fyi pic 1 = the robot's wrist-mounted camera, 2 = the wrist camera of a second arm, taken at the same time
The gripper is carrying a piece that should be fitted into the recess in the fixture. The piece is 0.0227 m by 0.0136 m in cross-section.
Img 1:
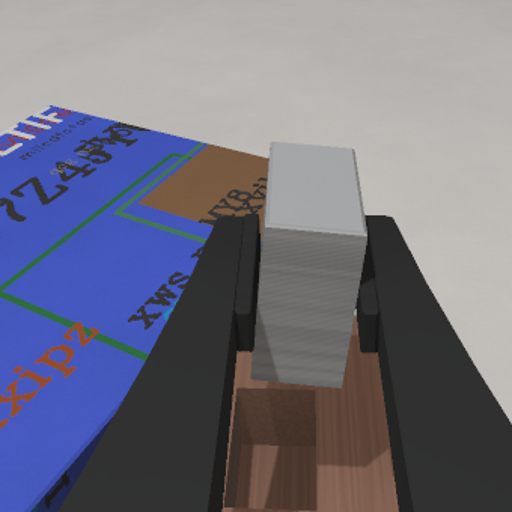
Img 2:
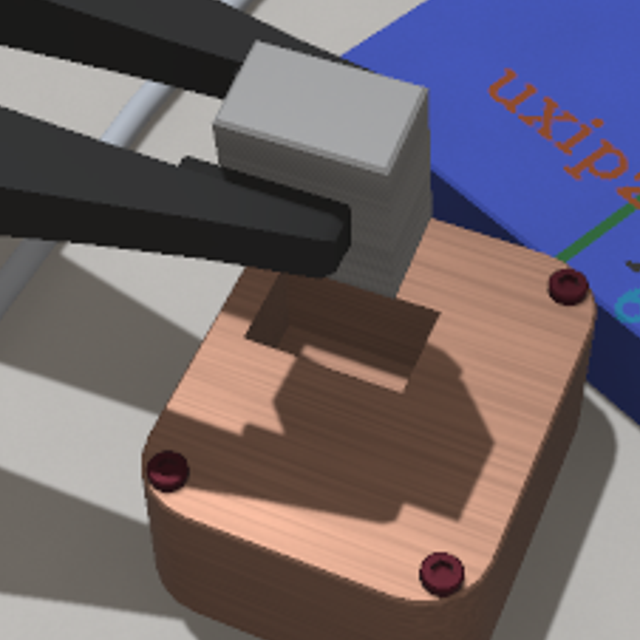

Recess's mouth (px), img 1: (273, 443)
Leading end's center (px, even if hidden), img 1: (295, 331)
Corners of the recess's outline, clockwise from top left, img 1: (236, 387), (315, 389), (317, 511), (223, 507)
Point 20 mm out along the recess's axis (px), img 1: (269, 360)
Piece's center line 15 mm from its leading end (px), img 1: (304, 257)
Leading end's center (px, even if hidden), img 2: (332, 234)
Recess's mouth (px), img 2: (342, 325)
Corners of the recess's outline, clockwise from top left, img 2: (286, 261), (441, 312), (402, 393), (243, 338)
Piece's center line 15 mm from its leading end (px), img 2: (326, 169)
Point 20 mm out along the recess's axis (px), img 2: (341, 237)
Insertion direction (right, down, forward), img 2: [0.06, 0.64, 0.76]
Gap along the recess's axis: 26 mm
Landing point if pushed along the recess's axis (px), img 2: (334, 350)
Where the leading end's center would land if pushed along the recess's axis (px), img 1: (298, 441)
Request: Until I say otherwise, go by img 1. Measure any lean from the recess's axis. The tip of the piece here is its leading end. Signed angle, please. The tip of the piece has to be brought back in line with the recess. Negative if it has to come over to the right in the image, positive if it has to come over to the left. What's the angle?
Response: -7°
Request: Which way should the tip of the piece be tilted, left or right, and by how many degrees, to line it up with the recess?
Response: Right, 7 degrees
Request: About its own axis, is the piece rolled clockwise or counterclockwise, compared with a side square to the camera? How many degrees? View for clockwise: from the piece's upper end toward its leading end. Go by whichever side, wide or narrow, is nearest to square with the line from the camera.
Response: Counterclockwise, 5°
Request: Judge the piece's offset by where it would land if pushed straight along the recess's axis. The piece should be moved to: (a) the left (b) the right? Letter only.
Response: a
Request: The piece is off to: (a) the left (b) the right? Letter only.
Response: b
